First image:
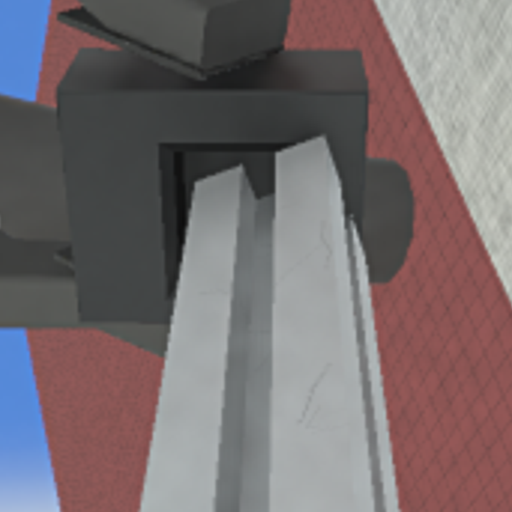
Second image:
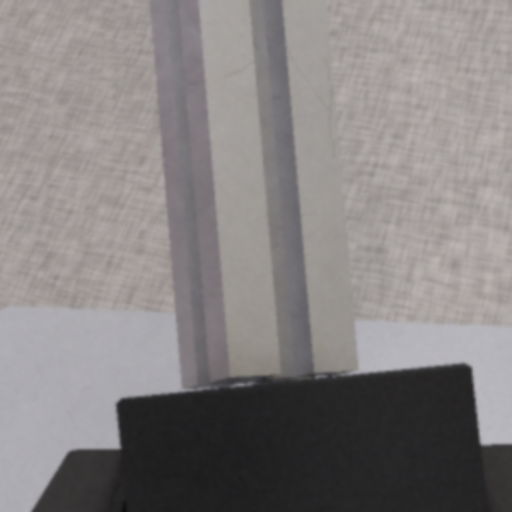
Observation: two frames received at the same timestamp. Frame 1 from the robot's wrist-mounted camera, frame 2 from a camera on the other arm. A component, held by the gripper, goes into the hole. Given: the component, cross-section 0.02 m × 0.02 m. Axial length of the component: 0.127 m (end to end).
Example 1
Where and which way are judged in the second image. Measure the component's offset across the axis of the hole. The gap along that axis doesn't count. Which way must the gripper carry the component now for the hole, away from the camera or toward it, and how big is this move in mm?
Toward the camera, 6 mm.
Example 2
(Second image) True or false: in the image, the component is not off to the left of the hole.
False
